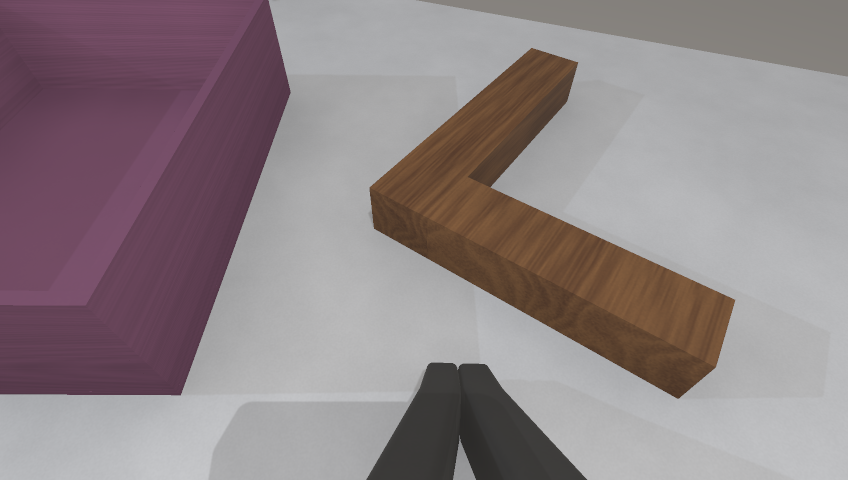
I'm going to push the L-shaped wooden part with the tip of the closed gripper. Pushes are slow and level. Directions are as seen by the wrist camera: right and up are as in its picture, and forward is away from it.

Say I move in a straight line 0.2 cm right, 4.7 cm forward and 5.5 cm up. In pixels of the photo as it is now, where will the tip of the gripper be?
(452, 220)

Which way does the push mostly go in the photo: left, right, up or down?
up

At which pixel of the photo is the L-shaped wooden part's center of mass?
(513, 184)

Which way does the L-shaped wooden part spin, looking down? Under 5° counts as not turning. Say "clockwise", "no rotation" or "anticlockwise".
clockwise

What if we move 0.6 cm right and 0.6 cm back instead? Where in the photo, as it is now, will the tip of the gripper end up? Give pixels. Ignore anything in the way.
(479, 398)

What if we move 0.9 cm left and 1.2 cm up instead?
(429, 352)

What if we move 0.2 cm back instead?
(457, 394)

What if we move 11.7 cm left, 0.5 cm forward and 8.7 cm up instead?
(89, 114)

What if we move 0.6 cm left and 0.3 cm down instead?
(437, 401)

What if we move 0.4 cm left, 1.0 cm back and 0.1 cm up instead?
(444, 398)
